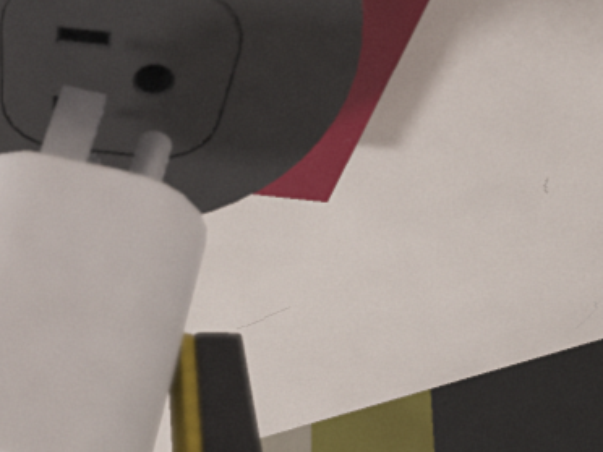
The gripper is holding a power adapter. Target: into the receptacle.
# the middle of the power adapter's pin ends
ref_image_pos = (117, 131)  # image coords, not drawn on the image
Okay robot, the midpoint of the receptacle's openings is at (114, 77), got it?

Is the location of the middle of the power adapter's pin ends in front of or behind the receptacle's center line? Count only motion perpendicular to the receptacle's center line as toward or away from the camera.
Behind

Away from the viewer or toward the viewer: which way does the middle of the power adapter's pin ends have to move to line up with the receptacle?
Toward

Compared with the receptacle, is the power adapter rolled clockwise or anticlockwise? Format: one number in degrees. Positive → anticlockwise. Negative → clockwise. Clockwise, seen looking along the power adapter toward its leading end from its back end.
1

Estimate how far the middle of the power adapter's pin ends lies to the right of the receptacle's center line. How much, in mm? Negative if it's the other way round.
1.2

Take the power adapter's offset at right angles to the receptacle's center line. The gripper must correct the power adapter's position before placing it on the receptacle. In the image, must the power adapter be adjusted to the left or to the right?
To the left

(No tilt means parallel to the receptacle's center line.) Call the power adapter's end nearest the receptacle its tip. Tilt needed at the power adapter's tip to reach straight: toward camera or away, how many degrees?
Away, 2°

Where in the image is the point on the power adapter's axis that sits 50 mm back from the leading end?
(22, 435)

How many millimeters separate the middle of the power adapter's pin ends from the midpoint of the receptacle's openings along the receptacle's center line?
9.6 mm

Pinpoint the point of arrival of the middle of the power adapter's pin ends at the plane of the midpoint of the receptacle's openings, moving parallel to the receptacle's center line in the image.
(122, 82)

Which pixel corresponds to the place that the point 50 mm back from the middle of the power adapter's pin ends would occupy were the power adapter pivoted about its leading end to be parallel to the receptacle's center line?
(84, 440)

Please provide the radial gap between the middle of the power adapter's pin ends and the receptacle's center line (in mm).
1.5 mm
